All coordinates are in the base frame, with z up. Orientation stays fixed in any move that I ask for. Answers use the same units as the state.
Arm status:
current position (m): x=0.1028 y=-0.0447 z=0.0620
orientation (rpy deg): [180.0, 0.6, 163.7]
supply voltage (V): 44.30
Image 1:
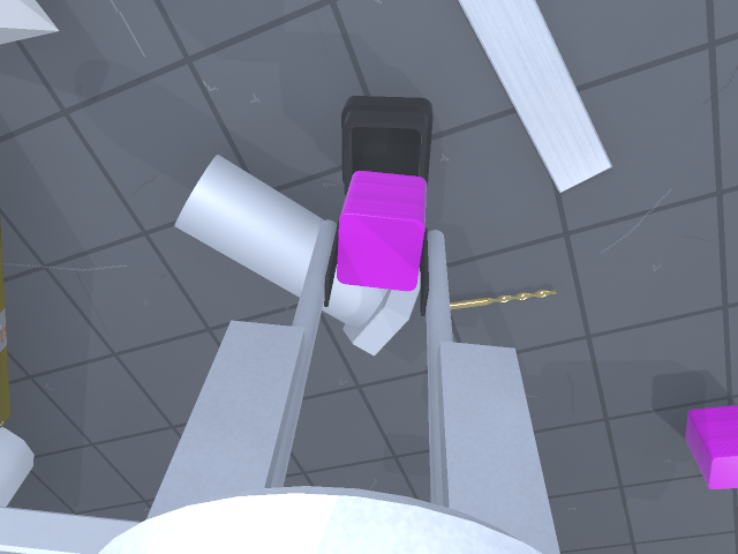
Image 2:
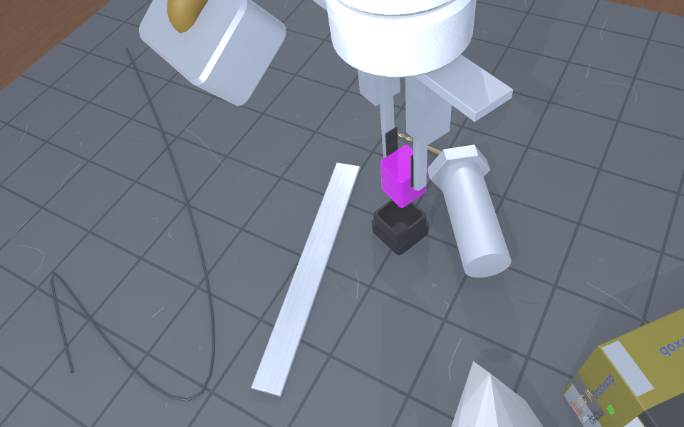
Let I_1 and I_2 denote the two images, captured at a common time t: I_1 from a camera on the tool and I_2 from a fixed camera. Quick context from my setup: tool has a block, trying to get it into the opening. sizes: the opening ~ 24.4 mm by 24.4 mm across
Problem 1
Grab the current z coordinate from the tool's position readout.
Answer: 0.0620
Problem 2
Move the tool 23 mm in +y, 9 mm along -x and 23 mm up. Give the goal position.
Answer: x=0.0938 y=-0.0217 z=0.0850
